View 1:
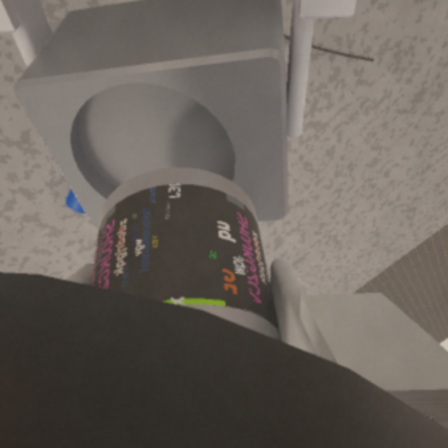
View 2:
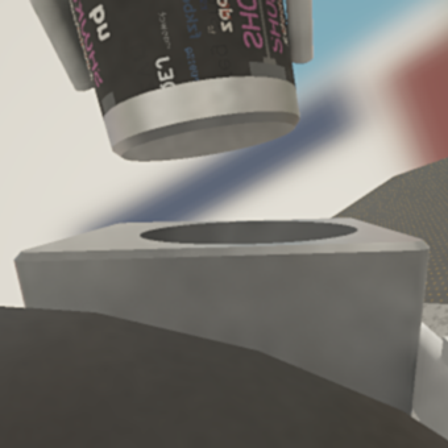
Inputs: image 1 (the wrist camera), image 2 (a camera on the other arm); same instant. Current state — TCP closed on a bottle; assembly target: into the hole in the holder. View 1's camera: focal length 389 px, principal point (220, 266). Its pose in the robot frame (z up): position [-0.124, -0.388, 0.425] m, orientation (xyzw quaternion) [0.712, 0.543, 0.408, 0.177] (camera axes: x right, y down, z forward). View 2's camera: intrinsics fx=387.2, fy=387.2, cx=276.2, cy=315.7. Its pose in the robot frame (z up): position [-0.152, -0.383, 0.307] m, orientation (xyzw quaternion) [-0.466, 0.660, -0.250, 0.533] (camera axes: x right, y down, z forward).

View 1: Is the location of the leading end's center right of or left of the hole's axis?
right
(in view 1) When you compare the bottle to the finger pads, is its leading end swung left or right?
left
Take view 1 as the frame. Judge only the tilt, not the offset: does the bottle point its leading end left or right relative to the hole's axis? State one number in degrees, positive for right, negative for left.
-9
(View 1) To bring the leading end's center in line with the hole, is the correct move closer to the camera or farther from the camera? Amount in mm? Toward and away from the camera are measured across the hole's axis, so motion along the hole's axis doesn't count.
4.5 mm closer
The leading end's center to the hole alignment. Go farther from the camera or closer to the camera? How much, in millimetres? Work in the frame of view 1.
4.5 mm closer
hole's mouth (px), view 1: (154, 162)
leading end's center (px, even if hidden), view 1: (179, 225)
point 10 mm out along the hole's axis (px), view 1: (149, 179)
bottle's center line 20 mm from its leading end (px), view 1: (181, 269)
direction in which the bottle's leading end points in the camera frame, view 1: [-0.09, -0.80, 0.60]
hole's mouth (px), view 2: (250, 229)
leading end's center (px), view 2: (209, 144)
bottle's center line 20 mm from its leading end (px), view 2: (194, 69)
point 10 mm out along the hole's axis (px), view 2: (248, 194)
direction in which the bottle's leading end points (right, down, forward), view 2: [0.17, 0.94, 0.30]
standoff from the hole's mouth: 24.3 mm
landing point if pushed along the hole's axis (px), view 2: (215, 227)
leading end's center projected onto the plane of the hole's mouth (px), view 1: (187, 180)
